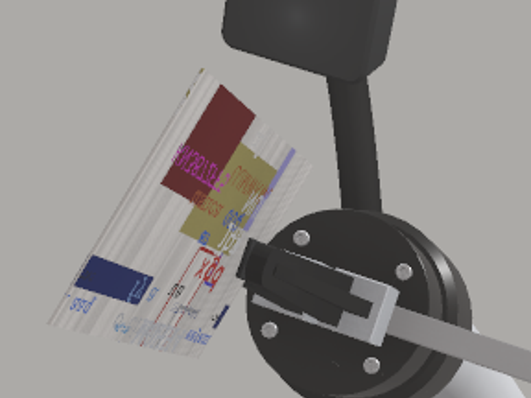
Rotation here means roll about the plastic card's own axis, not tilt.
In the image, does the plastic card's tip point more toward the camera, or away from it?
toward
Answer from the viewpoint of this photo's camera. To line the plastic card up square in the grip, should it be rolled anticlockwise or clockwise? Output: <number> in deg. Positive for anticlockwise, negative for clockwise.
12.3
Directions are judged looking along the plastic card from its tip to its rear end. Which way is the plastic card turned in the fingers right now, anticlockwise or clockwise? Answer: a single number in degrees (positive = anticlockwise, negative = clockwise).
-12.3
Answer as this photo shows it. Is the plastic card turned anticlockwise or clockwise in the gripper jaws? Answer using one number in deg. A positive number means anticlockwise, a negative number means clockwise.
-12.3
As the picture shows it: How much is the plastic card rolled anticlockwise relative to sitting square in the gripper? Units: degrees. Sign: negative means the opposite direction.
-12.3
